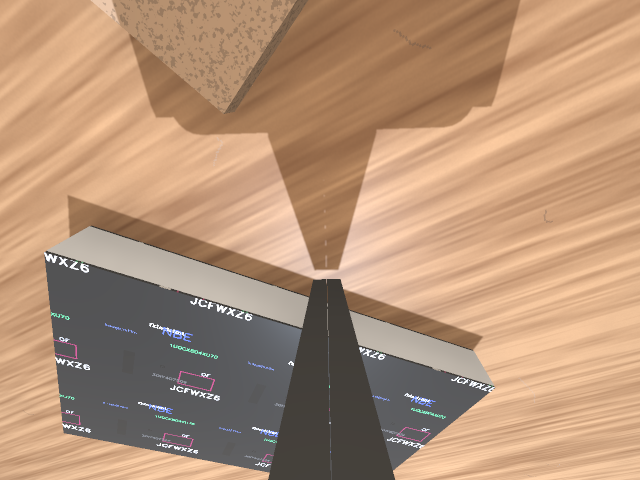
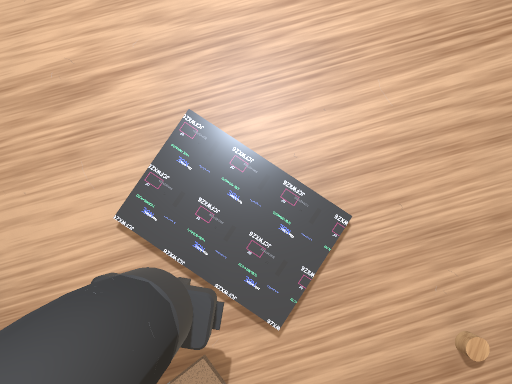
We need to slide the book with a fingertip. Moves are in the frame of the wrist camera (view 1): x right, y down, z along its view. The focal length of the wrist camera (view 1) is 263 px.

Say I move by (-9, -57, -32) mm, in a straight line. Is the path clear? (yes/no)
yes

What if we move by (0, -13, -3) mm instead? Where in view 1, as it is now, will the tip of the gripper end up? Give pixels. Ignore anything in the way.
(326, 262)
